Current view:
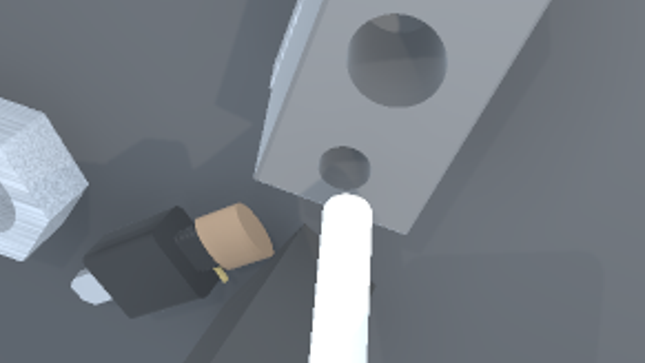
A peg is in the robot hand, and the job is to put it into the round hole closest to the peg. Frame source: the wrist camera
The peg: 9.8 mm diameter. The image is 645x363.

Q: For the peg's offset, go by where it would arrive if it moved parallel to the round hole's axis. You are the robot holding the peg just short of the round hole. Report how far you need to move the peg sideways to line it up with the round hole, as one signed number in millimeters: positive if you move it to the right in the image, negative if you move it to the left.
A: -1.4 mm

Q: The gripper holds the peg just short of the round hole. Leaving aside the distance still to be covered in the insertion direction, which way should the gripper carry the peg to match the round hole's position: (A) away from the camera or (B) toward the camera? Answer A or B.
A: B

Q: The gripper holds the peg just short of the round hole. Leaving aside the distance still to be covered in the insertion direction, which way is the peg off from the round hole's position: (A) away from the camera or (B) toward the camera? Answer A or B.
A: A
